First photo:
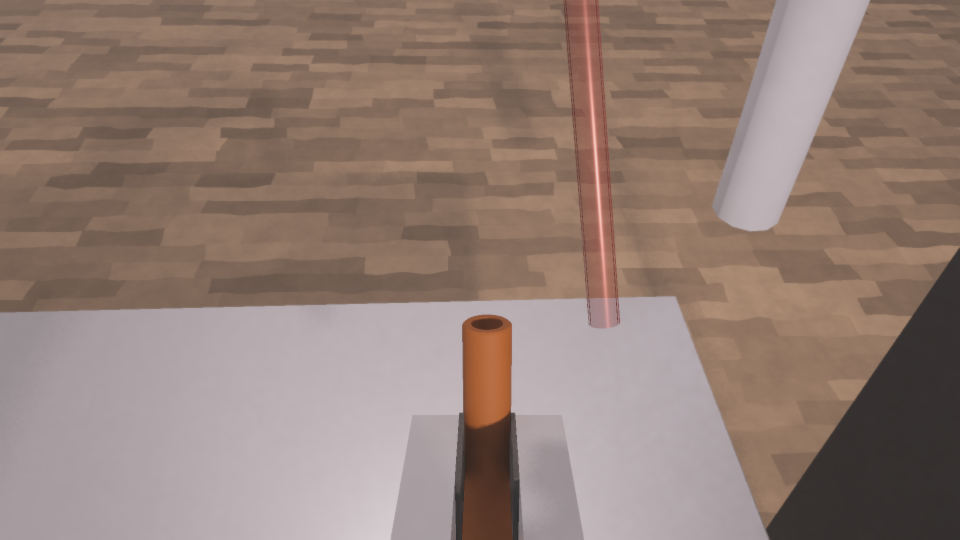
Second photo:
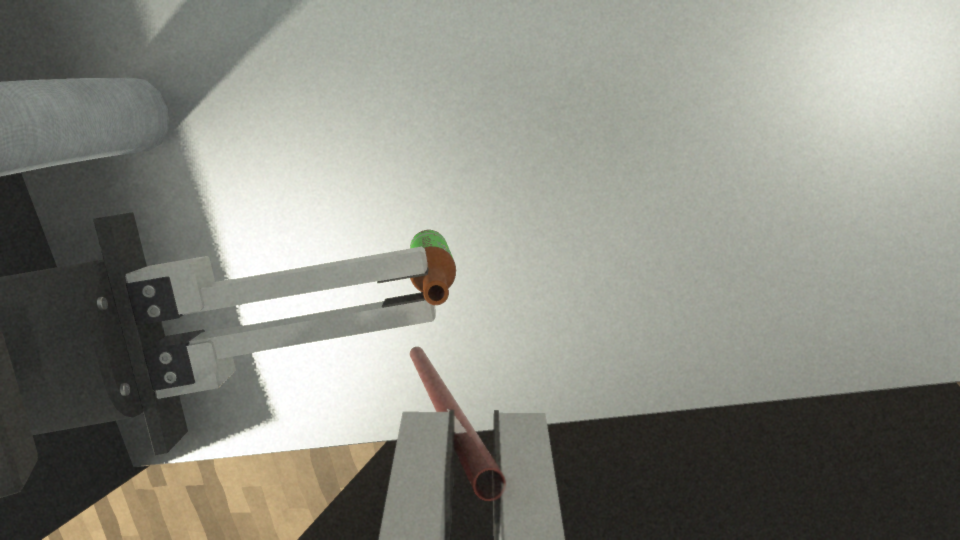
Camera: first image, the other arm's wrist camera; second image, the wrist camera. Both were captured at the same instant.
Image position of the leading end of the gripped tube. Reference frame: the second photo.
(416, 353)
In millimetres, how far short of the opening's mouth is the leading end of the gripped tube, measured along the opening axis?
4.8 mm
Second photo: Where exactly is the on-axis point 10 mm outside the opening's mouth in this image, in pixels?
(437, 298)
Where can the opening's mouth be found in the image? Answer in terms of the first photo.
(487, 323)
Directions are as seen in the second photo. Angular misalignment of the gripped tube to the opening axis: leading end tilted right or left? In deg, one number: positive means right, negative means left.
-4
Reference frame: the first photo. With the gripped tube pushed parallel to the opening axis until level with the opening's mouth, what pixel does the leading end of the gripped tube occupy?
(602, 348)
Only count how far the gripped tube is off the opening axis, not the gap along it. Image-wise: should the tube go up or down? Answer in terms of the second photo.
Up
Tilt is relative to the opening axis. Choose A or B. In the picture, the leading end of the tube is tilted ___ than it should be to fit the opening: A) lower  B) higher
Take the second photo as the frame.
A
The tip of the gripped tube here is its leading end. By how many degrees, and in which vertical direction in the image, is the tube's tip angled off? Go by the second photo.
7° down
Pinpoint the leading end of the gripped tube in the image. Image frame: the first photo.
(604, 323)
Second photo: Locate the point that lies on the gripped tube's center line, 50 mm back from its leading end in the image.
(429, 377)
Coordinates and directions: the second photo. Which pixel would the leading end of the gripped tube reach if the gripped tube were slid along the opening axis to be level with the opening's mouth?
(416, 350)
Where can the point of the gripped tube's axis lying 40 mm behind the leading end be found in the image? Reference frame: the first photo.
(587, 87)
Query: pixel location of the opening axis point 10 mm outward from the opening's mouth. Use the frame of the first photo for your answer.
(487, 274)
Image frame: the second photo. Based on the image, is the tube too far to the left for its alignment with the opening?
Yes
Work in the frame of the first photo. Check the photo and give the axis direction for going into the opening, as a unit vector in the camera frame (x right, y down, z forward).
[0.00, 0.95, 0.33]
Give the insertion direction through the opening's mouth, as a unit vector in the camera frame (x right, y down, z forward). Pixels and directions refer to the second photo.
[-0.10, -0.15, 0.98]
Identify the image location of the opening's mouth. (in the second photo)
(436, 293)
